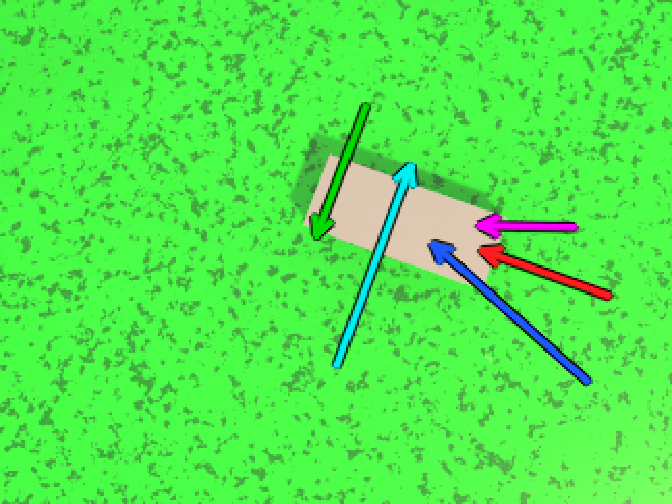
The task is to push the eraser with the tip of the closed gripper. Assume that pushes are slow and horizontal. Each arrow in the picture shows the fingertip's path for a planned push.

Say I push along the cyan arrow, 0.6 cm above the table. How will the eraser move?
It slides, and turns clockwise by about 40° (seen from above).

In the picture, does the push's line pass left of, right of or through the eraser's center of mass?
Left of it

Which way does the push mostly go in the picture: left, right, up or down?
up
